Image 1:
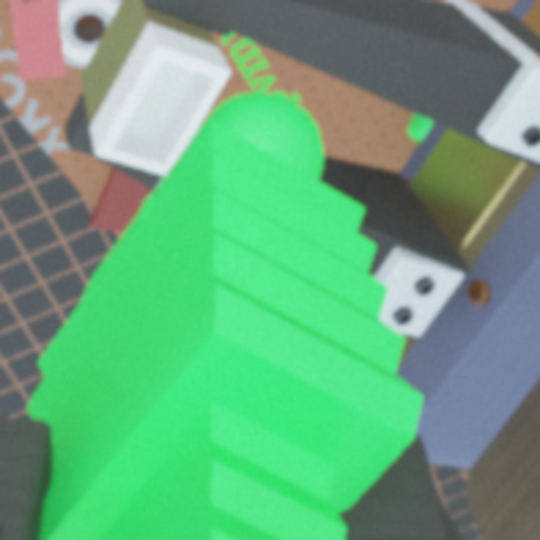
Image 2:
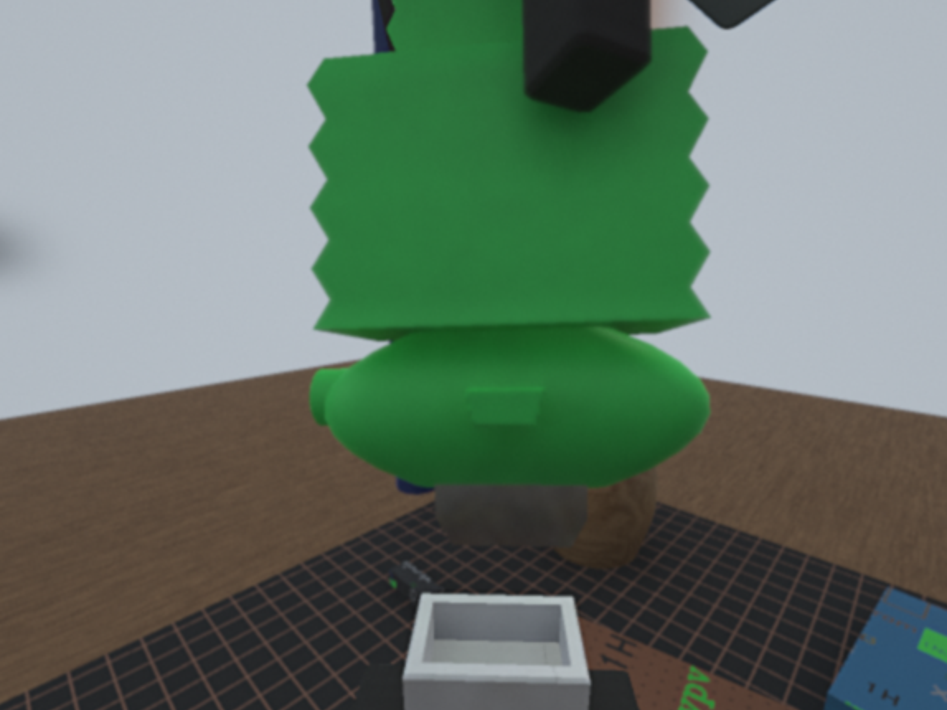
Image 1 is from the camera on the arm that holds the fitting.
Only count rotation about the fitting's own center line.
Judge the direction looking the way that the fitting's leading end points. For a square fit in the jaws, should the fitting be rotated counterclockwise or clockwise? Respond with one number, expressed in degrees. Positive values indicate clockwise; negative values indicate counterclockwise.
-31

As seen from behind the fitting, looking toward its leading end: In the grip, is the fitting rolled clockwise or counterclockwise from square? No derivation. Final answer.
Clockwise
